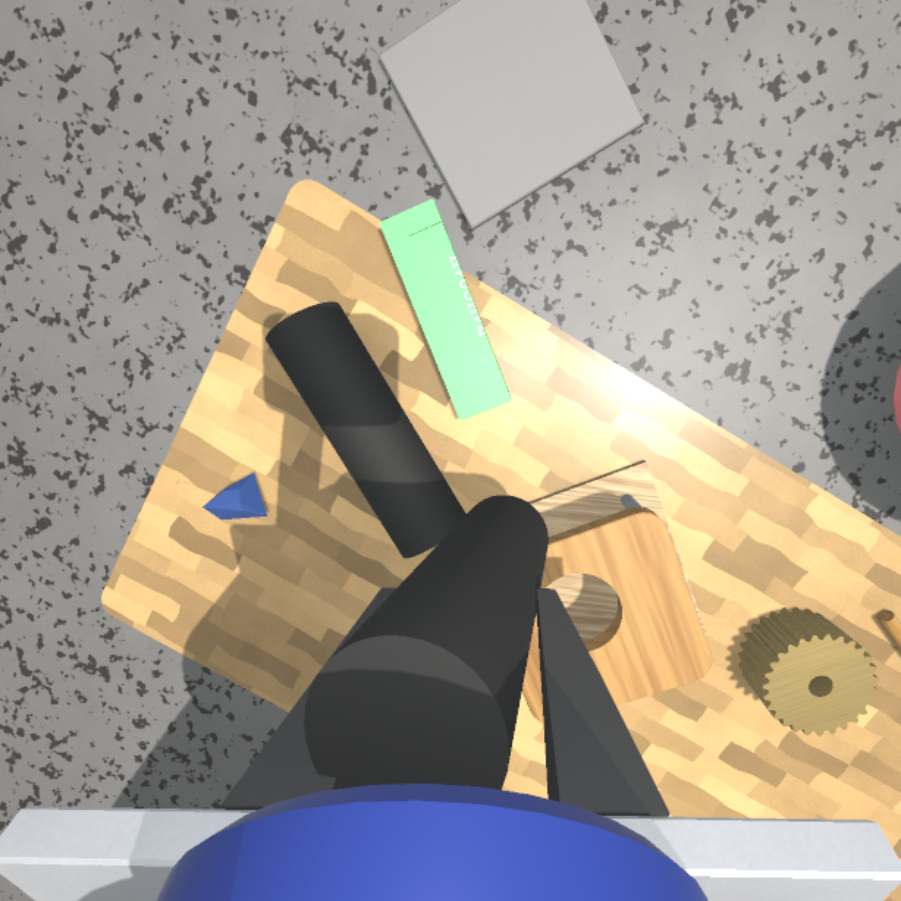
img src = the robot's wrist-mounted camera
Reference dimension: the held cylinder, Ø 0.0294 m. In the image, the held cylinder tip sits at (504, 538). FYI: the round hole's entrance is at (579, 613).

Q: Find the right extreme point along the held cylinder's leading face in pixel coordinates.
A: (548, 534)
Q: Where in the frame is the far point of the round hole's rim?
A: (583, 652)
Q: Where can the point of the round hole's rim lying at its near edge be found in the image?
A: (574, 573)
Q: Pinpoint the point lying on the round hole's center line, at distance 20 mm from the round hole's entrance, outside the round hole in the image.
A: (588, 647)
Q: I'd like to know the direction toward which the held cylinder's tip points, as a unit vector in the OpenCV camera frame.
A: [0.17, -0.09, 0.98]
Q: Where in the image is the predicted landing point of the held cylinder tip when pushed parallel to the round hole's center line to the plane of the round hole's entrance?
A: (504, 533)
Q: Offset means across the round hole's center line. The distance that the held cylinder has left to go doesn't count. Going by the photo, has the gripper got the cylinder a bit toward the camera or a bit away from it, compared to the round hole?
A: A bit toward the camera, 32 mm.
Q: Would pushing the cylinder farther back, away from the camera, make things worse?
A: No
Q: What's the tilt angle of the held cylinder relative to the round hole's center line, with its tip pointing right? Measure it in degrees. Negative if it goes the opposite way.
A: 6.7
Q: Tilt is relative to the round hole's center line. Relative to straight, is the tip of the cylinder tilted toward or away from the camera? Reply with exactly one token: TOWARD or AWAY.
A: AWAY
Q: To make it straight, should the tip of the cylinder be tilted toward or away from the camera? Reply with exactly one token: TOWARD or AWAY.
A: TOWARD
